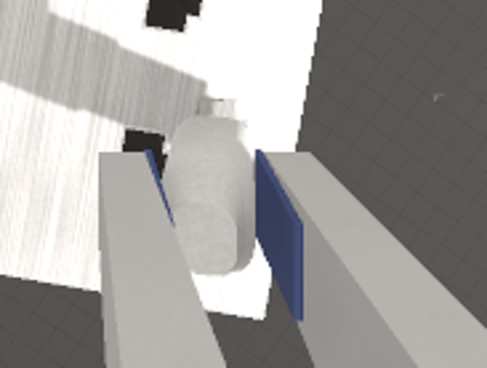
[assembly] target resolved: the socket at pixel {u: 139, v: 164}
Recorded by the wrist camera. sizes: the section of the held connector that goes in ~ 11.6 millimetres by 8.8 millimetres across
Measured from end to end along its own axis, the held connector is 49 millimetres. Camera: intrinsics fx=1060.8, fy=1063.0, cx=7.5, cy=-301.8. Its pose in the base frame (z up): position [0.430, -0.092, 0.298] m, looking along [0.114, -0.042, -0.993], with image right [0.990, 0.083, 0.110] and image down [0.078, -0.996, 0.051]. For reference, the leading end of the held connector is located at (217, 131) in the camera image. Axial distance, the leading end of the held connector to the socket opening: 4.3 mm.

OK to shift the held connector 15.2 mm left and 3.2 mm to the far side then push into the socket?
No. Tilt the held connector's tail end 10 degrees right and 12 degrees to the far side, pivoting on its tip. Twist it 10 degrees clockwise, as seen from its tail end. Then make that move, and push it straight in.
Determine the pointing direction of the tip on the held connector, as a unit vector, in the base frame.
[0.35, -0.12, -0.93]
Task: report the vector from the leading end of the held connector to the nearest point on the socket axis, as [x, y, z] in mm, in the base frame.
[-12.6, -9.1, -1.4]
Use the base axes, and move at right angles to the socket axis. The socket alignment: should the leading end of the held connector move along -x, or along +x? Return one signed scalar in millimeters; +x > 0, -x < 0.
-12.6
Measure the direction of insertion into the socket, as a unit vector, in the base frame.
[0.12, -0.01, -0.99]
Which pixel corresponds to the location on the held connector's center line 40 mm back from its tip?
(206, 214)
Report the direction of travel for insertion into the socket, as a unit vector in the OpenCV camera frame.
[0.01, -0.03, 1.00]
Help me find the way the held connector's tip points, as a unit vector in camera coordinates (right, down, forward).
[0.23, 0.10, 0.97]
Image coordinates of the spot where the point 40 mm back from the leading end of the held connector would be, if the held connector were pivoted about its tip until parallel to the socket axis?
(272, 256)
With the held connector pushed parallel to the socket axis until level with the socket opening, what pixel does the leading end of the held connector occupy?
(213, 121)
